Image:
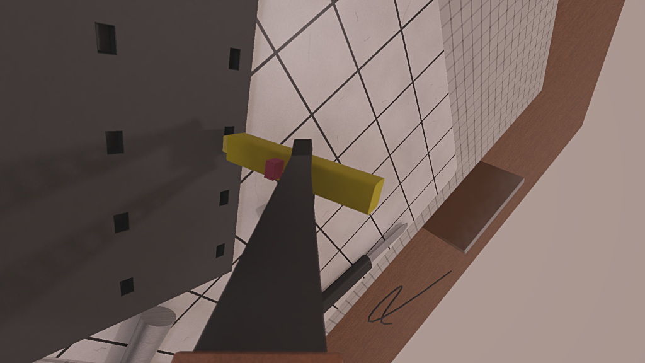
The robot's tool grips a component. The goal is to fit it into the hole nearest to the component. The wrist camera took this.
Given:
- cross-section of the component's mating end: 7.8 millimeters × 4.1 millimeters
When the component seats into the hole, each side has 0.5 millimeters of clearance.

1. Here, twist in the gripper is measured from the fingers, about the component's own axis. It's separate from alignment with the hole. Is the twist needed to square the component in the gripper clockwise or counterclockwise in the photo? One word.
counterclockwise
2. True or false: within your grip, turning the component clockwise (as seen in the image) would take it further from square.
True
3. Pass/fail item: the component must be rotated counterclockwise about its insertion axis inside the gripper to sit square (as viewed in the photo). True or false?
True
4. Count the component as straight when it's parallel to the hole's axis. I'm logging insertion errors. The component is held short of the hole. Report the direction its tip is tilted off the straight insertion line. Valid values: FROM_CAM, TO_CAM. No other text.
TO_CAM
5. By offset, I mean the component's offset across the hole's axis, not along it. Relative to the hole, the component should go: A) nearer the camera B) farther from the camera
B
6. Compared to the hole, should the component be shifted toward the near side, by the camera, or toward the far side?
Toward the far side, 2.9 mm.
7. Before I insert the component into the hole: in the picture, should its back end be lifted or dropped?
Dropped
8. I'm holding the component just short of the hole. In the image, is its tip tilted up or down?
Down
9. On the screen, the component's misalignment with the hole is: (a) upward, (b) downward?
(b) downward
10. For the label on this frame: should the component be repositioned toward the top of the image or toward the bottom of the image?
Top
